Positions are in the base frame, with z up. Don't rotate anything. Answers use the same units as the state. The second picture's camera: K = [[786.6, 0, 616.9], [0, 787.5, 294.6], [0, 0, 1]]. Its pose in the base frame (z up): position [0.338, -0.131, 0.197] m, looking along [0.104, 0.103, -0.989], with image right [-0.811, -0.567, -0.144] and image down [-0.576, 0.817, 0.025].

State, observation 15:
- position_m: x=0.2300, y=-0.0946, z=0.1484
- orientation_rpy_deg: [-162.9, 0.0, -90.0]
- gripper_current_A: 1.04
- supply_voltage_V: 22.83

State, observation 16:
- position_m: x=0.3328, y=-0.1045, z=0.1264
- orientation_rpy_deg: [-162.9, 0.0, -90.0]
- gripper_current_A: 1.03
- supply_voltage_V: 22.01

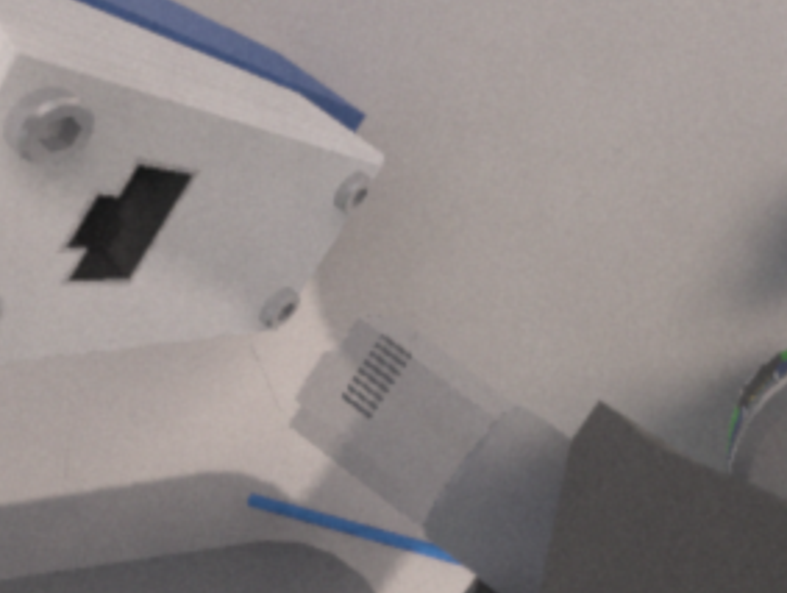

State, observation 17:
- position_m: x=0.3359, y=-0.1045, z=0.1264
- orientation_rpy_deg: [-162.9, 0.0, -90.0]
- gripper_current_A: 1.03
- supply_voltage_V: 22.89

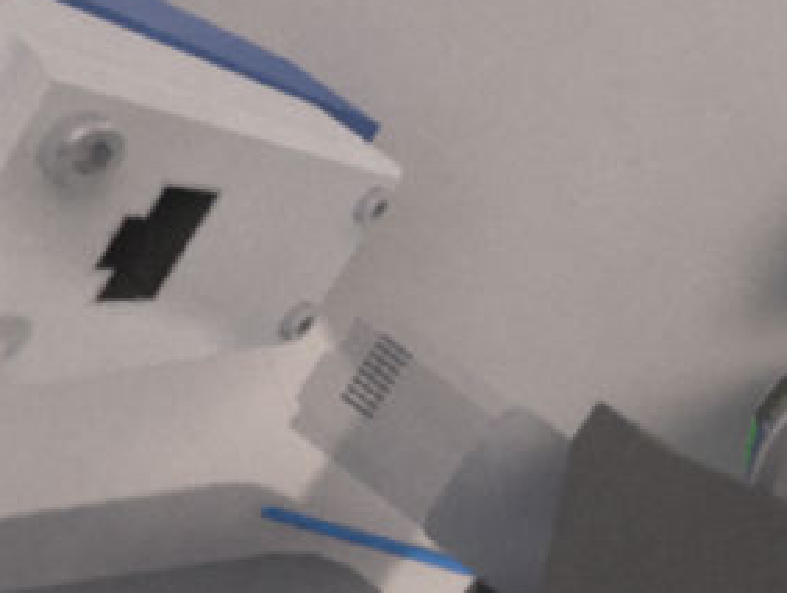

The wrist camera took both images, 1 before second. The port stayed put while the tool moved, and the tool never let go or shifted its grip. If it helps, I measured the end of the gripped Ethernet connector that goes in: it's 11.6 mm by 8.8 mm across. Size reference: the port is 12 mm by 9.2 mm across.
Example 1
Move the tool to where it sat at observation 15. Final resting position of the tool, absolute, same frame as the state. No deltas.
x=0.2300, y=-0.0946, z=0.1484
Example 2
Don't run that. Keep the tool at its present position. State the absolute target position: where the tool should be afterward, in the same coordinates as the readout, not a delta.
x=0.3359, y=-0.1045, z=0.1264
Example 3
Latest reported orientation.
[-162.9, 0.0, -90.0]
